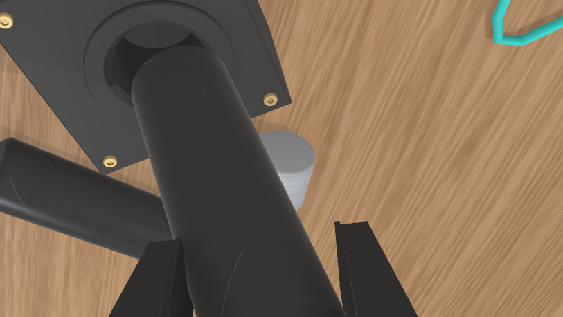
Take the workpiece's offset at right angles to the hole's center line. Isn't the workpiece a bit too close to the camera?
Yes

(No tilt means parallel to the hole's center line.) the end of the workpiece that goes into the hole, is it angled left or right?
left

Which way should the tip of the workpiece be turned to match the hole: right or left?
Right

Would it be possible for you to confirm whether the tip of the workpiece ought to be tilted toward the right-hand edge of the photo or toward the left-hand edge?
It ought to be tilted toward the right-hand edge.

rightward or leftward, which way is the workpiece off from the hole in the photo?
rightward

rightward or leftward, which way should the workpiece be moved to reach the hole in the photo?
leftward

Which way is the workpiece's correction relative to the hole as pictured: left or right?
Left
